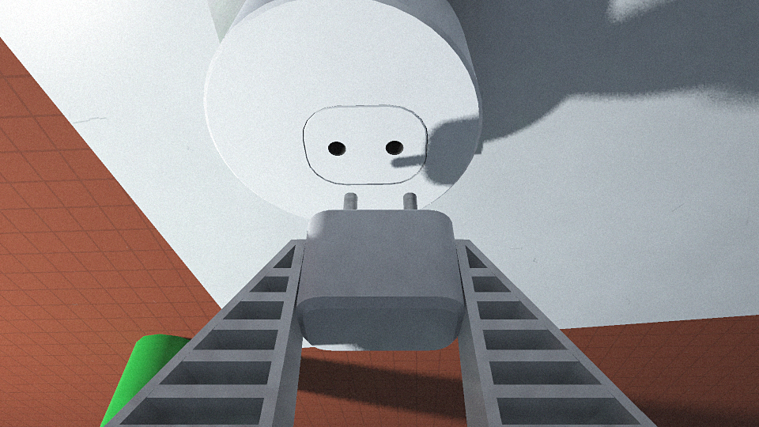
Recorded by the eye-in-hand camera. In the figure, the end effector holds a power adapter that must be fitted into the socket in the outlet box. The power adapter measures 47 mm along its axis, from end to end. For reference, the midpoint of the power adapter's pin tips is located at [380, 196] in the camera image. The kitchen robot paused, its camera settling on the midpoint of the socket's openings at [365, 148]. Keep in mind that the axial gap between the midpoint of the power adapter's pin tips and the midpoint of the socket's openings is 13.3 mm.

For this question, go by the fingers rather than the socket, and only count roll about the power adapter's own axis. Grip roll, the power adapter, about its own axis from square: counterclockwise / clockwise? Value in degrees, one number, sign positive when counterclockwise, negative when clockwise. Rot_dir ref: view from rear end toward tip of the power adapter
0.0

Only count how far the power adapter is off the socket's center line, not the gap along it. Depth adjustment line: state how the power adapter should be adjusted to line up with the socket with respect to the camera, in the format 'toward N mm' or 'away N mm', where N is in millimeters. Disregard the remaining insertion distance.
toward 8.8 mm

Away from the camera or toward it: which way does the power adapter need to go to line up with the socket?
toward

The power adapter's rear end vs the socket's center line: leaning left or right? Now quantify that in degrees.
0.8° right

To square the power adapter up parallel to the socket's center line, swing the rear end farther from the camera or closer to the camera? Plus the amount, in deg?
1.3° closer
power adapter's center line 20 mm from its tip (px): [380, 244]
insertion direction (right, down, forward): [0.01, -0.72, 0.69]
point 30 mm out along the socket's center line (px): [361, 214]
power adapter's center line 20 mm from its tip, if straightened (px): [379, 243]
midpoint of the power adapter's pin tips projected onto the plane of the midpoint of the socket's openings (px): [380, 169]
